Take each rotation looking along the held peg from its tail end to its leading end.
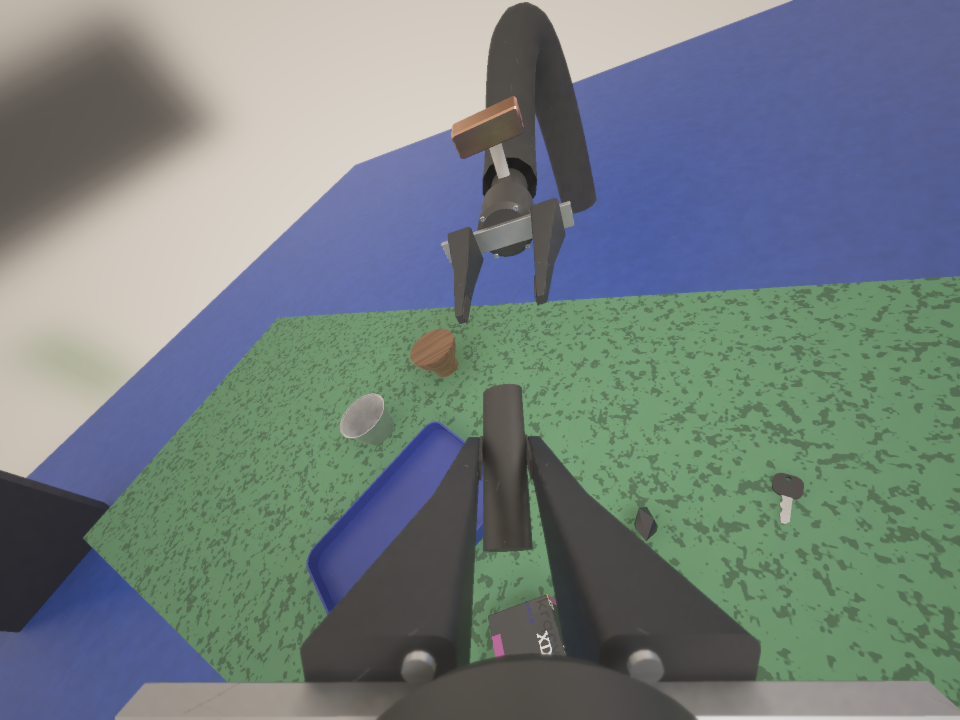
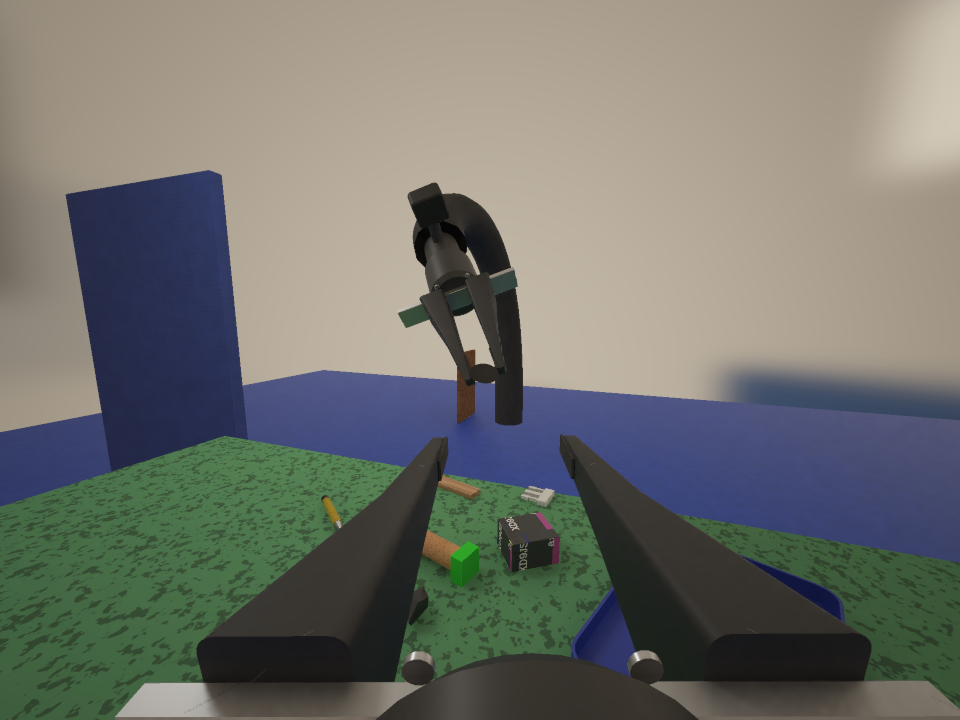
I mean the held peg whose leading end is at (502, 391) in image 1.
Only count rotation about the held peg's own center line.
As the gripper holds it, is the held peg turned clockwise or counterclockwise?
counterclockwise

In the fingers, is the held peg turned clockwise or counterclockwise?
counterclockwise
